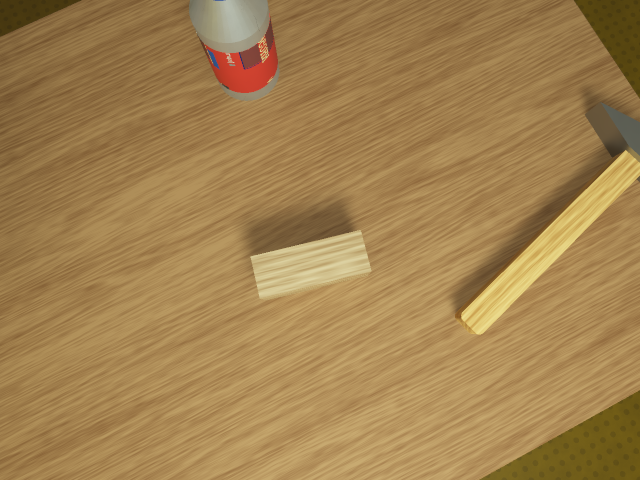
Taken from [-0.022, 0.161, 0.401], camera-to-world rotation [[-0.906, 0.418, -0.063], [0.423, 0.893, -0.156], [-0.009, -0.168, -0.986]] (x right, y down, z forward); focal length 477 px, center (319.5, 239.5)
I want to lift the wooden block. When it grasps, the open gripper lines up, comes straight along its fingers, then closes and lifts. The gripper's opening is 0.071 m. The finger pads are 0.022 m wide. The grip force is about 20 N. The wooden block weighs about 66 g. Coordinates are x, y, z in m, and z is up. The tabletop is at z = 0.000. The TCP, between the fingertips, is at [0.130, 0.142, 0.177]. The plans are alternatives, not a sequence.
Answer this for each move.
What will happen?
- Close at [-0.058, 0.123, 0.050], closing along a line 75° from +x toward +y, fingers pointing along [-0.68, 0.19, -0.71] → The fingers miss it, and close on air.
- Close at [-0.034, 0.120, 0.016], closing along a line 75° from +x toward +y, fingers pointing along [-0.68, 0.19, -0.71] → It's held firmly, and lifts cleanly.
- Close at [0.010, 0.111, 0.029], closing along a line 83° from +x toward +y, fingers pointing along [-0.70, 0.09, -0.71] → It's held firmly, and lifts cleanly.
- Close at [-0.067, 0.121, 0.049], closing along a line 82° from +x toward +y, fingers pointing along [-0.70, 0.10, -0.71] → The fingers miss it, and close on air.
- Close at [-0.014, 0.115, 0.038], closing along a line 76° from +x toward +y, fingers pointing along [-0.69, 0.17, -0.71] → It's held firmly, and lifts cleanly.
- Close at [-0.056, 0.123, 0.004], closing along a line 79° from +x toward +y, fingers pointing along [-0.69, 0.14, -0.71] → A finger hits the table on the way in.
